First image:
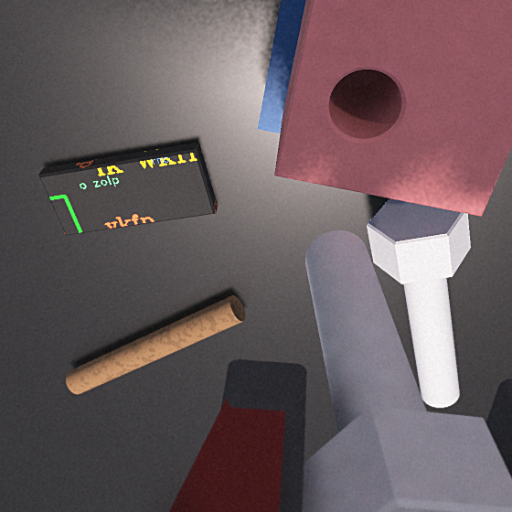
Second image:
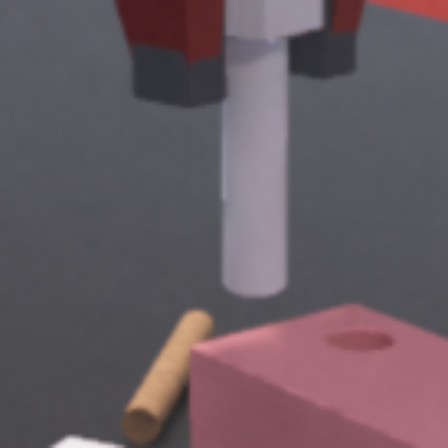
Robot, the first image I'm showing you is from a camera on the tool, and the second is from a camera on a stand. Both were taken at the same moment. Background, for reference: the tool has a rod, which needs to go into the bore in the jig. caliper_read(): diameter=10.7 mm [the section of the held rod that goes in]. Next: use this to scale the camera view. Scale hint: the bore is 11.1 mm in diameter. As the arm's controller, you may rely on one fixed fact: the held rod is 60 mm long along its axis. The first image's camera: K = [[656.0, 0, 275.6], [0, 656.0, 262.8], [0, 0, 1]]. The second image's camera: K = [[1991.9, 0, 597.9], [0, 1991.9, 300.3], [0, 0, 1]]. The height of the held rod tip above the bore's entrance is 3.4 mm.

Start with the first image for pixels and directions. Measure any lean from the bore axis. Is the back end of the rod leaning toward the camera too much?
Yes
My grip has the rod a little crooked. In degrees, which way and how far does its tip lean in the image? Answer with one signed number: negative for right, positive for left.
7.4°
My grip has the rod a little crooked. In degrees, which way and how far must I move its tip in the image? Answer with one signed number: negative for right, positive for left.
-7.4°
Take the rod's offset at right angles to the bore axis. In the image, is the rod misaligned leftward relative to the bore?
Yes
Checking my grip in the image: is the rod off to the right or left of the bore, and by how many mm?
Left, 6 mm
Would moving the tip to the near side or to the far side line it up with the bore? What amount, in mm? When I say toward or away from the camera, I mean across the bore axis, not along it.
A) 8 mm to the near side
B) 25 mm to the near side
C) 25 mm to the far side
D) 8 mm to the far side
B
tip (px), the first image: (336, 258)
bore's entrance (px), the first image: (365, 106)
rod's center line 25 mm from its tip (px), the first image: (361, 347)
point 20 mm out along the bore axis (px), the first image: (373, 166)
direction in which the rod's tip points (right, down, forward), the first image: [-0.06, -0.50, 0.86]
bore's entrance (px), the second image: (361, 338)
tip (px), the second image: (255, 282)
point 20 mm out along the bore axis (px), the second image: (363, 223)
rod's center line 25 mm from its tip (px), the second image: (254, 150)
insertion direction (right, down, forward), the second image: [-0.06, 0.95, 0.32]
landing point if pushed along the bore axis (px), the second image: (255, 300)
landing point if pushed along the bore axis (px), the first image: (336, 246)
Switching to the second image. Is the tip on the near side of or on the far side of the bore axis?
far side
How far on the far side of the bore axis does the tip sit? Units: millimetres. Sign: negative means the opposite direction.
19
